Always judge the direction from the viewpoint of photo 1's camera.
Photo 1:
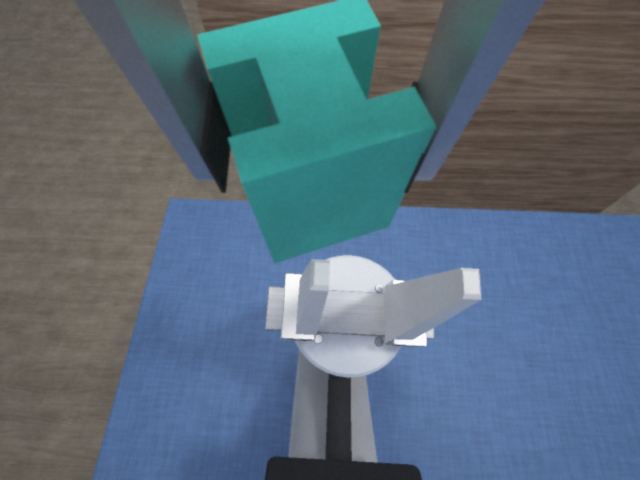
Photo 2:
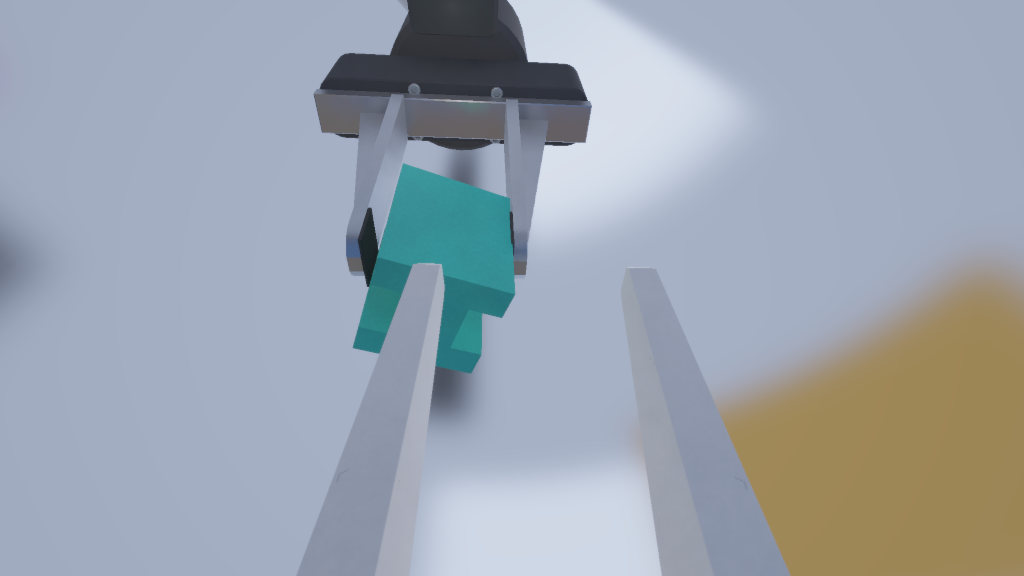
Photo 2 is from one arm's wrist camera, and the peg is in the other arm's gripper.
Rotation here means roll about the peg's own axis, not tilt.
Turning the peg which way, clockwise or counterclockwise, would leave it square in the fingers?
Clockwise
